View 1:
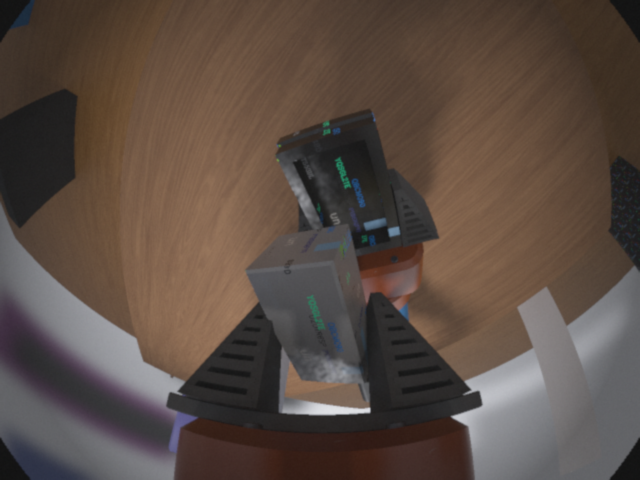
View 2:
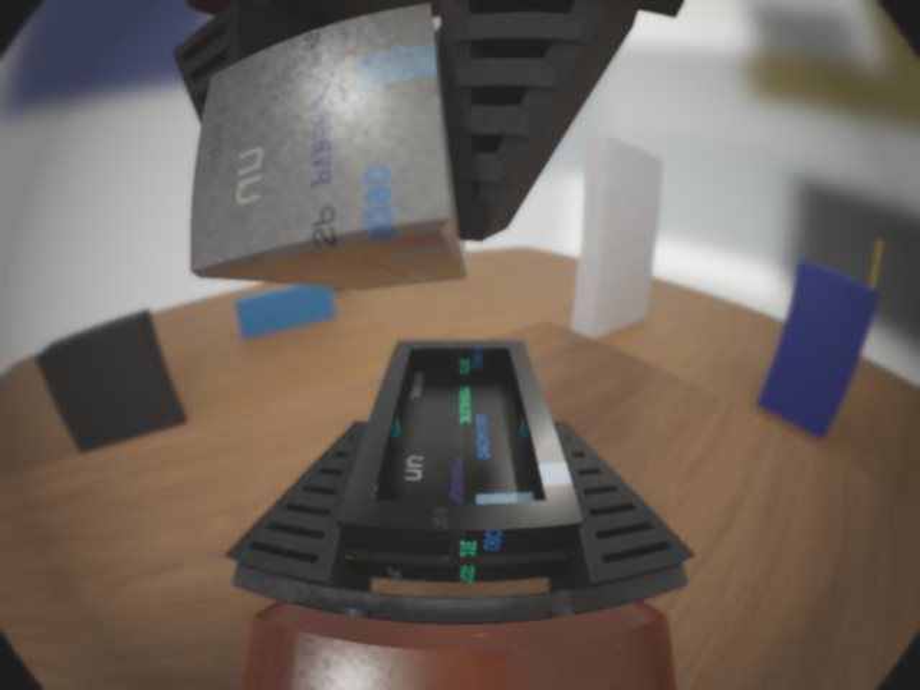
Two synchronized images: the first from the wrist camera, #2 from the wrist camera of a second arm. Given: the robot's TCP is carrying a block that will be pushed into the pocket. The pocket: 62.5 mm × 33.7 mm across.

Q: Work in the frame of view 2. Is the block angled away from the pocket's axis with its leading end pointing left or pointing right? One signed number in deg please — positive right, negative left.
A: 2.9

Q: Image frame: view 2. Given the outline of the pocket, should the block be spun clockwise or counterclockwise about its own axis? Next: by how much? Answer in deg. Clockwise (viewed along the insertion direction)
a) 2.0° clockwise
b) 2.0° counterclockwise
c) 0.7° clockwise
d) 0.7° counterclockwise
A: b

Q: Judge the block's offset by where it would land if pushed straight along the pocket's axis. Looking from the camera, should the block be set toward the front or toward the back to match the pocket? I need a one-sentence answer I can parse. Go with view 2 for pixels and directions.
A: It should be set toward the back.

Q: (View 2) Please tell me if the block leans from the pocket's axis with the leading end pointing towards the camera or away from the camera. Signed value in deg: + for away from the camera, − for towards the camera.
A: -21.3

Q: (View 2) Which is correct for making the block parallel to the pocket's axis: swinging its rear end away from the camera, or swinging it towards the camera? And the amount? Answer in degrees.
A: towards, 21.3°

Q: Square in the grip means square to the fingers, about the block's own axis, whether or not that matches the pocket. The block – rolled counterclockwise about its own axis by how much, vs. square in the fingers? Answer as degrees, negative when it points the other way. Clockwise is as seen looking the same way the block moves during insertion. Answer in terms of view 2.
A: 14.9
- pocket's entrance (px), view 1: [348, 205]
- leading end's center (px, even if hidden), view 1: [330, 290]
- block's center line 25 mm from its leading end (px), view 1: [315, 331]
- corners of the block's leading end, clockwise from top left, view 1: [282, 236], [346, 225], [370, 333], [318, 334]
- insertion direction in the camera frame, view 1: [0.04, -0.68, 0.73]
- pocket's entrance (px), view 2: [459, 404]
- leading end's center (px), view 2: [380, 276]
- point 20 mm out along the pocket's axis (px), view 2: [459, 335]
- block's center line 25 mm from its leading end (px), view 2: [373, 146]
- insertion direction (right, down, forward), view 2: [0.00, 0.89, 0.46]
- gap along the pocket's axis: 38 mm
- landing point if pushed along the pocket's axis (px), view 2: [399, 441]
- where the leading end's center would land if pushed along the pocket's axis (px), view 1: [331, 232]

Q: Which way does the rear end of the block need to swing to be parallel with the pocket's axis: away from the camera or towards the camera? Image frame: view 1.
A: away

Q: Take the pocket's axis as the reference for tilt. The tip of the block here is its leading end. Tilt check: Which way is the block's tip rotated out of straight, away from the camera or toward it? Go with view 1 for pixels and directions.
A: The tip is rotated 18.8° away from the camera.

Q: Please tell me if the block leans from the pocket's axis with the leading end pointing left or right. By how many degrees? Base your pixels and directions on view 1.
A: right, 10.6°
